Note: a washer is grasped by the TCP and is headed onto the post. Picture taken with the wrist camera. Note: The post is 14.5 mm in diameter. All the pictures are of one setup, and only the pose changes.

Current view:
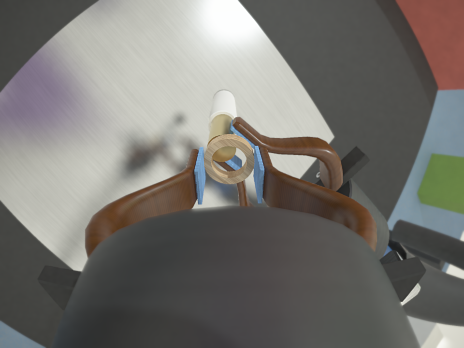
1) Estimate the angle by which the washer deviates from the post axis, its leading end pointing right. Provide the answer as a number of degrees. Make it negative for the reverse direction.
+3
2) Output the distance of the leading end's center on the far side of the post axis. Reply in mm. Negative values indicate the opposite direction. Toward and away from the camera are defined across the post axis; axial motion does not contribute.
+1.1

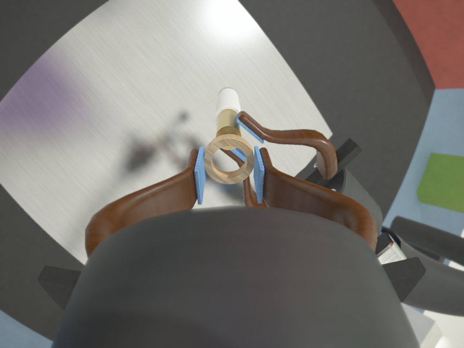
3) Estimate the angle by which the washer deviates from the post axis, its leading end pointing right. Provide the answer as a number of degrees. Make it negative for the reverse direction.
0
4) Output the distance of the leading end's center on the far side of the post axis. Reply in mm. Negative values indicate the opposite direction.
0.0

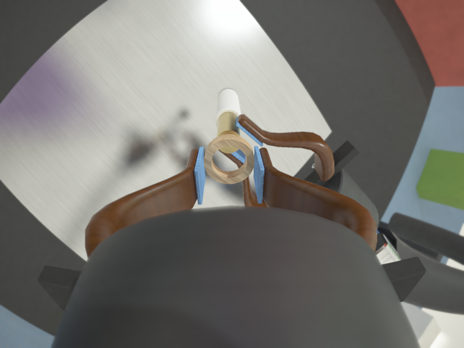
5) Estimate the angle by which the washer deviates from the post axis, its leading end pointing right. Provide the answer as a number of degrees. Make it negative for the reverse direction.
0
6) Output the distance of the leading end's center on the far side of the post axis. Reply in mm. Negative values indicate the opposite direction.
-4.3

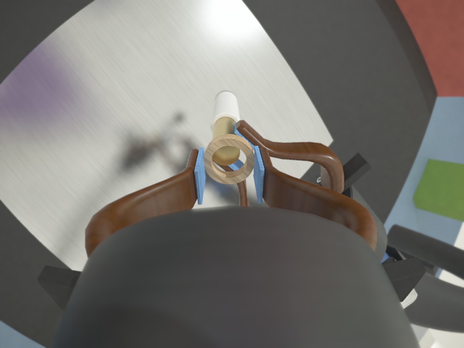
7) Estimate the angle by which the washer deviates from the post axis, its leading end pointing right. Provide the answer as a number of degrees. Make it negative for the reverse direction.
+2
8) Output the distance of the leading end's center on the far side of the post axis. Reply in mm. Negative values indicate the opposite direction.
+0.1

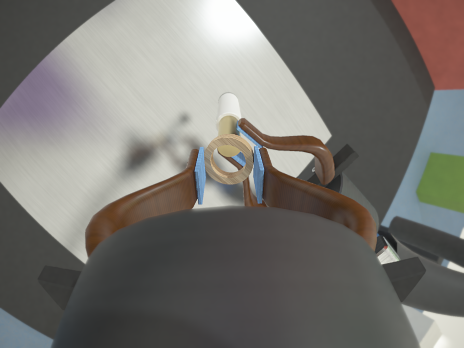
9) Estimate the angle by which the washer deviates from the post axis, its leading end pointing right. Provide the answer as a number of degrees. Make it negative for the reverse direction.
+9
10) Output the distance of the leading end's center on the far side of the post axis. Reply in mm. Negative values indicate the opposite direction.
-5.7

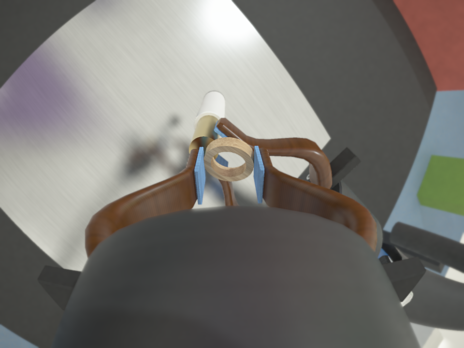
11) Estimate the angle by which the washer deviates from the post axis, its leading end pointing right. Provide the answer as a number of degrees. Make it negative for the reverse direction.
+6

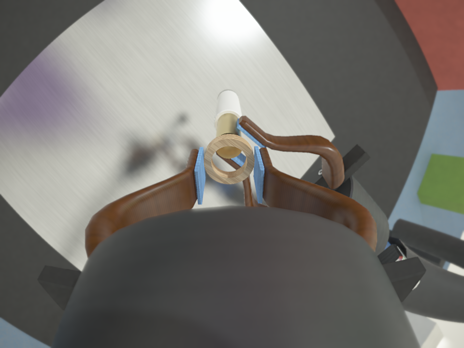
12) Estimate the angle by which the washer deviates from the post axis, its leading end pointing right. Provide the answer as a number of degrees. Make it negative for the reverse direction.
0
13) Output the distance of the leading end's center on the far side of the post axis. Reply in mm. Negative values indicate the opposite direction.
+0.3

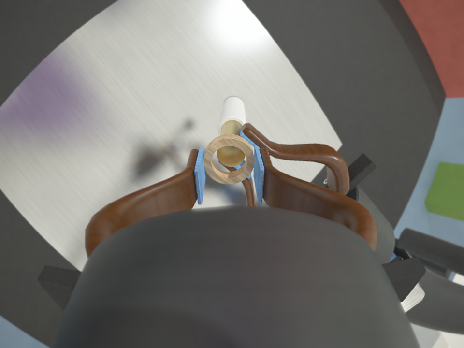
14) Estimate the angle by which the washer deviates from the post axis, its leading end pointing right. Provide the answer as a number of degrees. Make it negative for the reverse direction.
-2
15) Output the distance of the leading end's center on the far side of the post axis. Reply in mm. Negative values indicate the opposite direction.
-1.9
